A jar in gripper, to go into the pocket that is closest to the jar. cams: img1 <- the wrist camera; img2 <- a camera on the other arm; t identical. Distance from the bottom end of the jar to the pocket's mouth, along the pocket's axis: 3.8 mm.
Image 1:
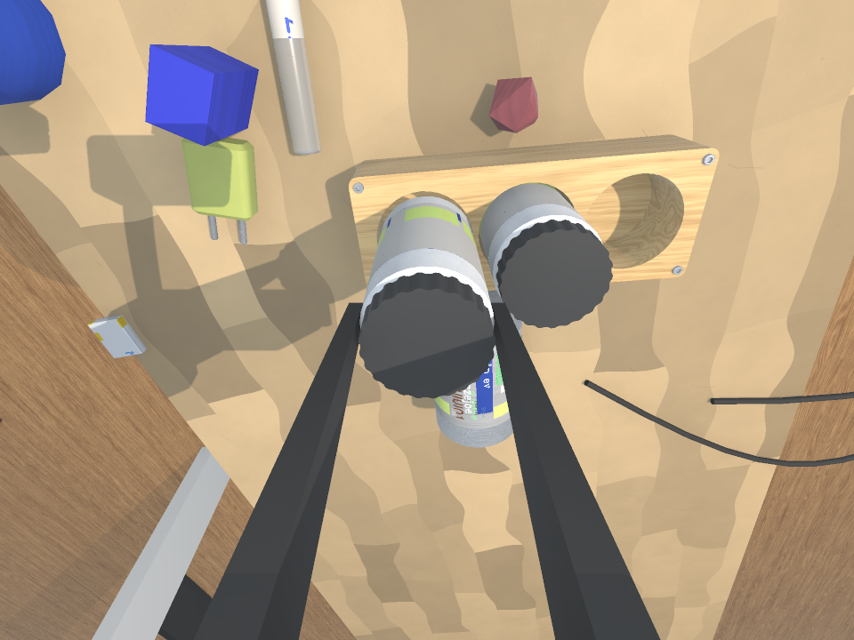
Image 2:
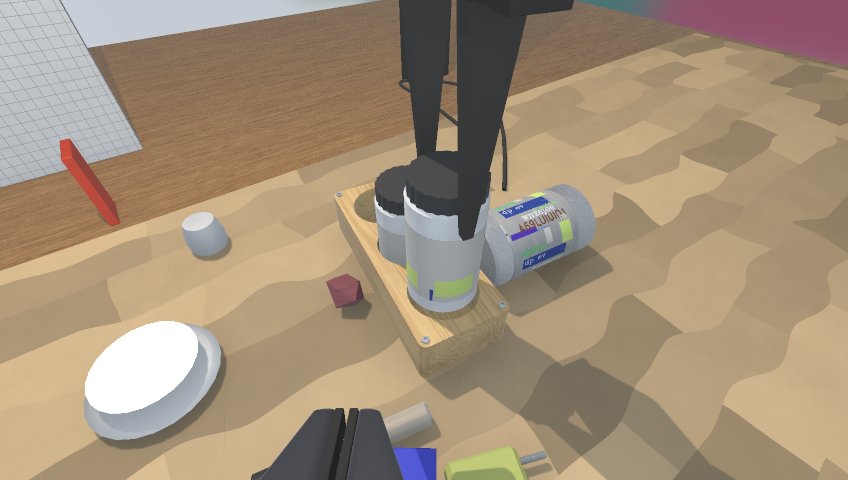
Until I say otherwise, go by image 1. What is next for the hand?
It's lined up and straight, so slide it straight in.
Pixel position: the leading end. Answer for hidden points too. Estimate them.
(426, 241)
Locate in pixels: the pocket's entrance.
(424, 239)
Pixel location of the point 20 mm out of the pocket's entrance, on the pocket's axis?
(424, 253)
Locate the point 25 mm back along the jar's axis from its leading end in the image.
(426, 259)
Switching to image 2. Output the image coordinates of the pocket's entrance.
(443, 289)
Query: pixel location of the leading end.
(441, 285)
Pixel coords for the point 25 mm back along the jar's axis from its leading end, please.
(443, 263)
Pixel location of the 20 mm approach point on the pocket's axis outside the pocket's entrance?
(444, 272)
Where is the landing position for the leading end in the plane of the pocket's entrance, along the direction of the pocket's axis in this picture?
(441, 288)
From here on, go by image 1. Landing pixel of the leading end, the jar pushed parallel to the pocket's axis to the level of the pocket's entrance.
(426, 238)
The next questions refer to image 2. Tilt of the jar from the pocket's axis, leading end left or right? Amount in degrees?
0 deg
